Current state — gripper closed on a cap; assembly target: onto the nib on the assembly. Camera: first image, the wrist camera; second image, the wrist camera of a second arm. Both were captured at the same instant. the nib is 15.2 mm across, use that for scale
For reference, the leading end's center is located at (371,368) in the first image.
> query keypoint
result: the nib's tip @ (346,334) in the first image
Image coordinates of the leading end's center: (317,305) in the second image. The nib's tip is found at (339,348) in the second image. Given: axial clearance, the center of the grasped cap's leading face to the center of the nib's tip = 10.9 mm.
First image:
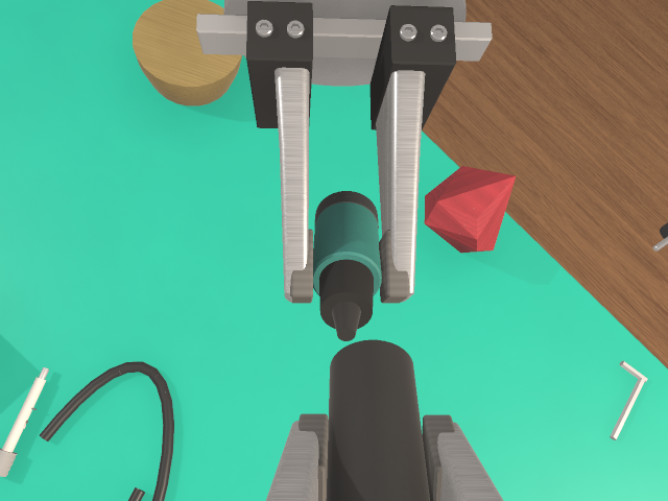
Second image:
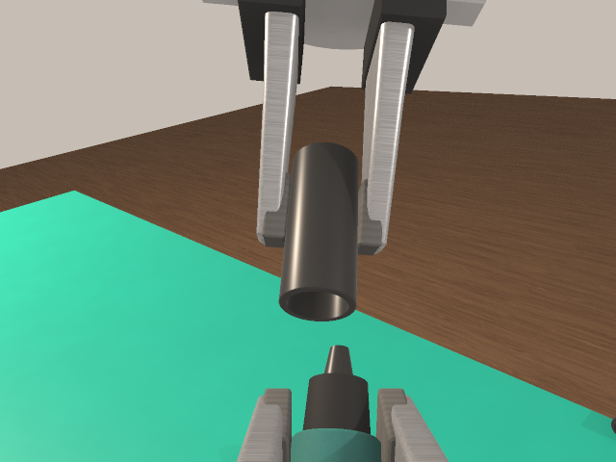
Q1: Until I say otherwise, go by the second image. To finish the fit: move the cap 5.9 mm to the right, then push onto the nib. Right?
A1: Yes. It's already straight, so go ahead.
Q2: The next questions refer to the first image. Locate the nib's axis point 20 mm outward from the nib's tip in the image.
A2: (346,398)
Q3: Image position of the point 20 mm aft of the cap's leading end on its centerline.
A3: (375,441)
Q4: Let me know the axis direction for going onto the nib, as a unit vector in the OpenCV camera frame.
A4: [0.02, -0.60, 0.80]
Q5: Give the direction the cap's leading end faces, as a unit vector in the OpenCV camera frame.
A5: [0.01, -0.60, 0.80]
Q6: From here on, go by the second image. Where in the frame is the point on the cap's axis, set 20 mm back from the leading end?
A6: (321,239)
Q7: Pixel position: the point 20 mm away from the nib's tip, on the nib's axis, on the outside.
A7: (342,275)
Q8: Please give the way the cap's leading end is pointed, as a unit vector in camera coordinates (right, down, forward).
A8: [-0.06, 0.83, -0.55]
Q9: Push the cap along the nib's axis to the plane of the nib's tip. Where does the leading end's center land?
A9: (314,346)
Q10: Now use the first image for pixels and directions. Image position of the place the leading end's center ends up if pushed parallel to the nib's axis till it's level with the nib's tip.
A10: (370,335)
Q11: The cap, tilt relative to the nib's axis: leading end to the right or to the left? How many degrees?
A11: 0°
